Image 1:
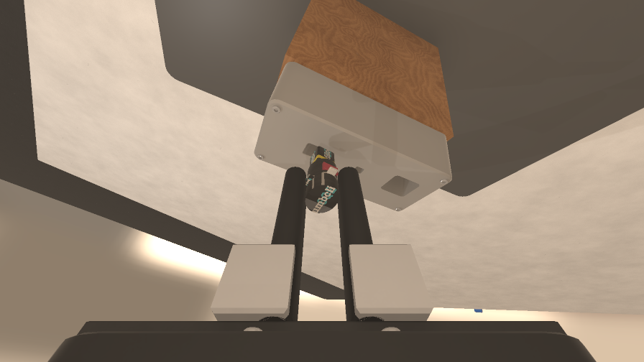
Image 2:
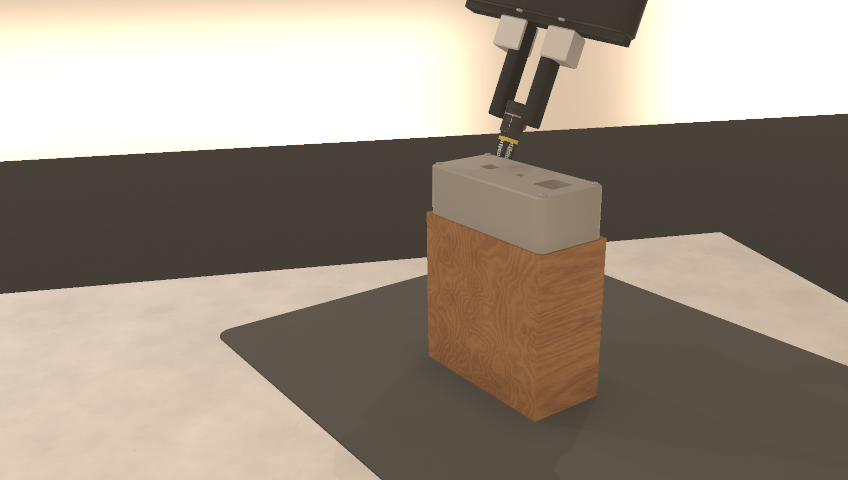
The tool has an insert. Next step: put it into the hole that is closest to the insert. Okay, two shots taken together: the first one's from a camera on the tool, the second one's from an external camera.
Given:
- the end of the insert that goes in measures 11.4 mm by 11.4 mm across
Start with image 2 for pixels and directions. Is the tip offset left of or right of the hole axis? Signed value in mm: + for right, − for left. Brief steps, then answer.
Tip at (502, 157), hole at (491, 166)
Gap along the axis ≈ 6.9 mm
Pushed straight in, it lands at (502, 165)
Its miss has a component of 11.7 px right
Scale that way ≈ 1.32 px/mm
Offset = 11.7 / 1.32 = 8.9 mm
So: 8.9
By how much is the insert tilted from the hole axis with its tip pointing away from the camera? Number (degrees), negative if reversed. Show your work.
If it were straight, the insert would be seen about 77° from end-on
It's seen about 90° from end-on
Its tail end leans 90 - 77 = 13° farther from the camera, so its tip points closer to the camera
So: -13
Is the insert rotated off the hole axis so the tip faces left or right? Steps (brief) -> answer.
Tip at (502, 157)
30 mm back along its center line: (515, 118)
If it were straight, that would be at (503, 117)
The difference has a component of 11.7 px right
At about 1.34 px/mm, that's 11.7 / 1.34 = 8.7 mm
Its tail end leans asin(8.7 / 30) = 17° that way, so its tip points left
So: Left
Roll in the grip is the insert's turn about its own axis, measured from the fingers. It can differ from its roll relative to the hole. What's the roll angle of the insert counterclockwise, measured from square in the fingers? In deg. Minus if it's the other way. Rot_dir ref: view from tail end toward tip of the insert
-29
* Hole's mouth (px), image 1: (313, 151)
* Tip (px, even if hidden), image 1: (322, 155)
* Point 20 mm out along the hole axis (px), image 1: (307, 176)
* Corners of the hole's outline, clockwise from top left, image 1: (308, 143), (325, 150), (318, 160), (302, 153)
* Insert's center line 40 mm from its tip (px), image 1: (322, 197)
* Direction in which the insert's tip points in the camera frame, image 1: [0.00, -0.60, 0.80]
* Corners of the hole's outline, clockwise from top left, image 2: (479, 166), (492, 164), (502, 166), (490, 169)
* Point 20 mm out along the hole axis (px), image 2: (491, 140)
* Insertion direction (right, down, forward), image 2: [0.01, 0.95, 0.32]
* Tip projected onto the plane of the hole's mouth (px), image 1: (323, 146)
